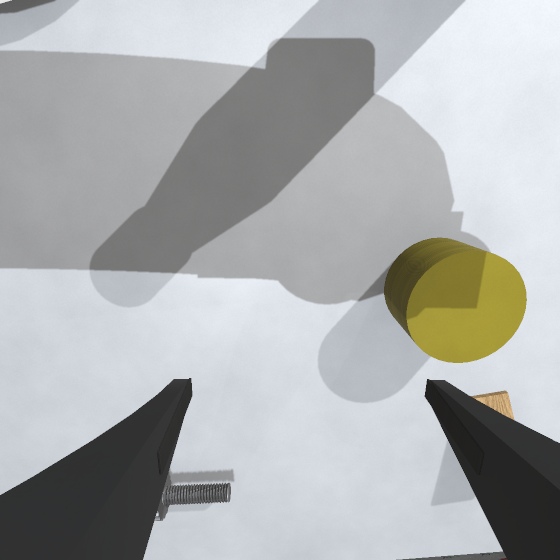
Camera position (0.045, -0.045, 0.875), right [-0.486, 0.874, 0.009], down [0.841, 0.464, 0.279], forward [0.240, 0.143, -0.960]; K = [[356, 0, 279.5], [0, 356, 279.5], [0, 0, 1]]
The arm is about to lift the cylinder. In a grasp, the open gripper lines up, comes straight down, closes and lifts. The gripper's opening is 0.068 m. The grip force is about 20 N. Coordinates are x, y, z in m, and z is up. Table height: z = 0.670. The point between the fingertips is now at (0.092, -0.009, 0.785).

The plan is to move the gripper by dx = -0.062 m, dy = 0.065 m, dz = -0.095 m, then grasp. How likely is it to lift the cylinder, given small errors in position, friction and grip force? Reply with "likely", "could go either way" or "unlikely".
unlikely

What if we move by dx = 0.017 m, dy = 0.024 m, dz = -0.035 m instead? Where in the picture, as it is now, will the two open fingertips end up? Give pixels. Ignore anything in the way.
(247, 393) and (413, 394)

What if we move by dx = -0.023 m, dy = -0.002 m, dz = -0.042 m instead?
(237, 276) and (412, 278)

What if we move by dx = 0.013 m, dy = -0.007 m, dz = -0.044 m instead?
(186, 344) and (350, 345)

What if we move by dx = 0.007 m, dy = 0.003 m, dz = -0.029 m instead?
(209, 360) and (391, 361)
